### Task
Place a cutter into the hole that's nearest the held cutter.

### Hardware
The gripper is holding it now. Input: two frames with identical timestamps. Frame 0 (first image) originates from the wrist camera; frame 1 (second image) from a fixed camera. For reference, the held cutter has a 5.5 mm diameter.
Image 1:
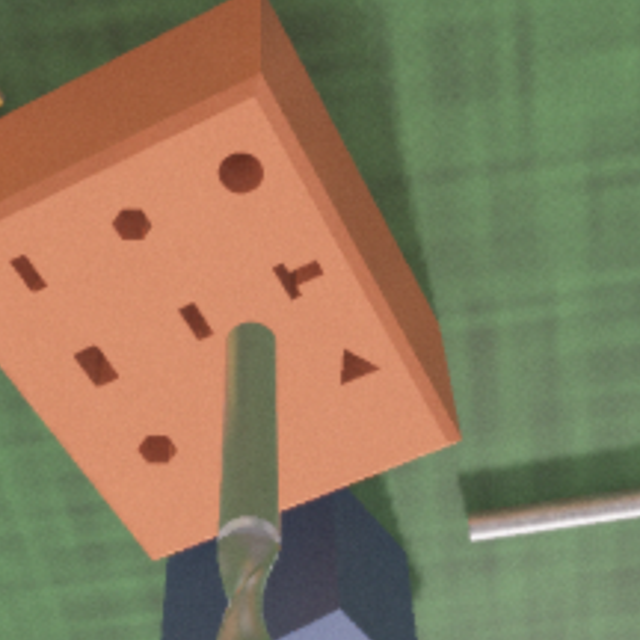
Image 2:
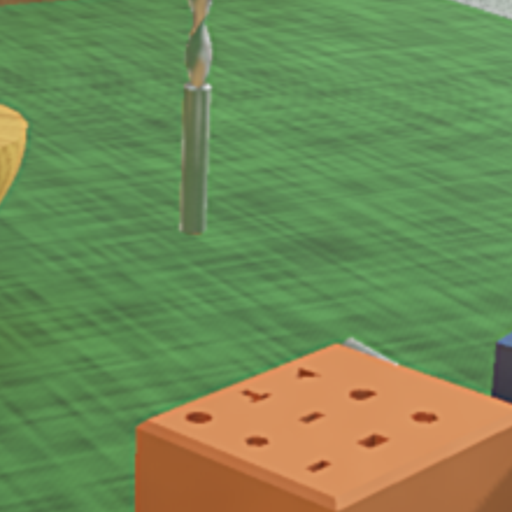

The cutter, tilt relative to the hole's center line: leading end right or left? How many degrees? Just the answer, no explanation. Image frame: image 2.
0°
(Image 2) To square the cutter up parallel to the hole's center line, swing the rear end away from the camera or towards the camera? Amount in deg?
0°
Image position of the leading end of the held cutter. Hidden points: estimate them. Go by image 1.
(251, 340)
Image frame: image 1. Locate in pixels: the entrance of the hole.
(241, 173)
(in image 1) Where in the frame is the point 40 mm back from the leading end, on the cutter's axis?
(247, 614)
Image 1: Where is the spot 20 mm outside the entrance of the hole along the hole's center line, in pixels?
(239, 250)
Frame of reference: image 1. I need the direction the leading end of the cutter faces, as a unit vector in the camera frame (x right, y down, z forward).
[-0.01, -0.61, 0.79]
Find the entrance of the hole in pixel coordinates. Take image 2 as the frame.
(198, 417)
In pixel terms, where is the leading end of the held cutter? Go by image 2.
(192, 231)
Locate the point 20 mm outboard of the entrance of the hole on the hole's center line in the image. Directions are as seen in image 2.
(200, 331)
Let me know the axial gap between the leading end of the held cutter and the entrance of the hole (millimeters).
41.9 mm
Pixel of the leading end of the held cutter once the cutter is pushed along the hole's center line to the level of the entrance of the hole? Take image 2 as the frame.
(187, 415)
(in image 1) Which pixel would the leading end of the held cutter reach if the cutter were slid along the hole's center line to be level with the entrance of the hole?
(252, 160)
